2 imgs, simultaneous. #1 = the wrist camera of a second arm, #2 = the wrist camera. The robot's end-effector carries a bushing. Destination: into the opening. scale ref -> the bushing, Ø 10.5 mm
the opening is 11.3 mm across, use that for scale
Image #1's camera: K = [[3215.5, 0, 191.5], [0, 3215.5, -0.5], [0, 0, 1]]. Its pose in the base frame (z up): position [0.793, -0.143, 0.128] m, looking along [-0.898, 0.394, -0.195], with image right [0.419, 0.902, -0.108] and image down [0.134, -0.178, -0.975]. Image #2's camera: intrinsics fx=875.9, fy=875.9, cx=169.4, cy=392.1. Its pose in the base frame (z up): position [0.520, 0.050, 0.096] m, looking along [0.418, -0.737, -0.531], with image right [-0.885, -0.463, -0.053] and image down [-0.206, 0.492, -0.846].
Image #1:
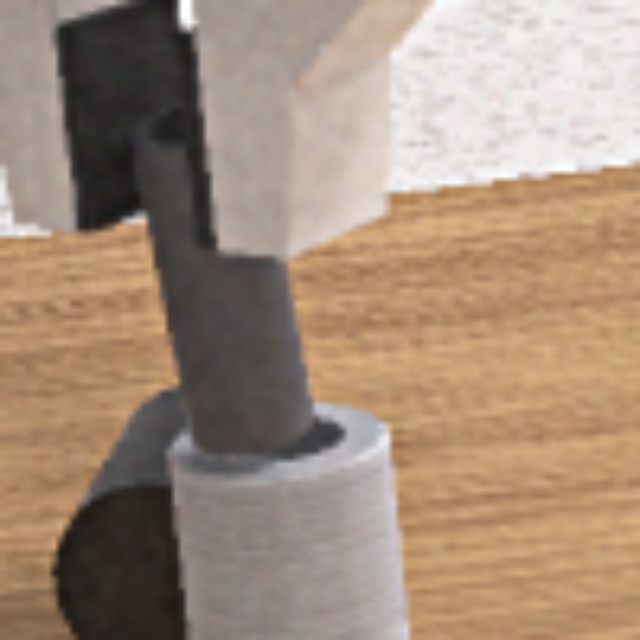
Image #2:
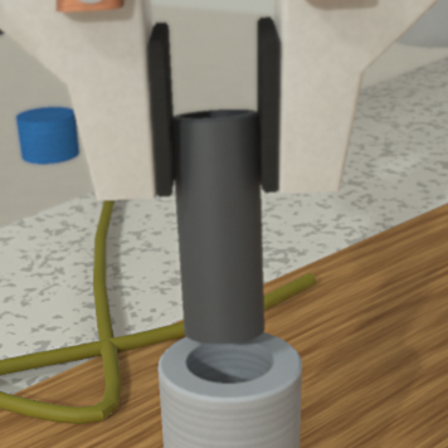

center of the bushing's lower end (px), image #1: (252,425)
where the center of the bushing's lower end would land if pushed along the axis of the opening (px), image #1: (255,454)
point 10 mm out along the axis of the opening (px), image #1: (265,323)
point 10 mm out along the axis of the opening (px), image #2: (228,289)
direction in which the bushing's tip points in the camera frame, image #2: [0.07, 0.91, 0.40]
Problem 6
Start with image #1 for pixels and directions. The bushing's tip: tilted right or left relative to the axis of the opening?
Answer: right
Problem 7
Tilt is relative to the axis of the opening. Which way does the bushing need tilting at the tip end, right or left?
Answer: Left
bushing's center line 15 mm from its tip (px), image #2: (219,215)
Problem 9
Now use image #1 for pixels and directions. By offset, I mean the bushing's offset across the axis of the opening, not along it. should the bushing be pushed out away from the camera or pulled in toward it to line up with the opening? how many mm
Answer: pushed out away from the camera, 3.2 mm
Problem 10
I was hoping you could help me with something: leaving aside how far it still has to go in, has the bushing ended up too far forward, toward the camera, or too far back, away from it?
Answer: forward
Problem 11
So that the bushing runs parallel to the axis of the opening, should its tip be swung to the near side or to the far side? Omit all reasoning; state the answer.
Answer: near side
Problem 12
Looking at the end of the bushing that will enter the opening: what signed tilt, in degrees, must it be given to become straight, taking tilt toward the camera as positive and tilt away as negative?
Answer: 7°
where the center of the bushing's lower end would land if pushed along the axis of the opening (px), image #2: (224,346)
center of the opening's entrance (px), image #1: (278,438)
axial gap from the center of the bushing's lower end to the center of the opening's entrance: 2.5 mm
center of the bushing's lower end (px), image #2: (224,330)
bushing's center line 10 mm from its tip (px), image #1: (230,315)
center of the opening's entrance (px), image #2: (229,360)
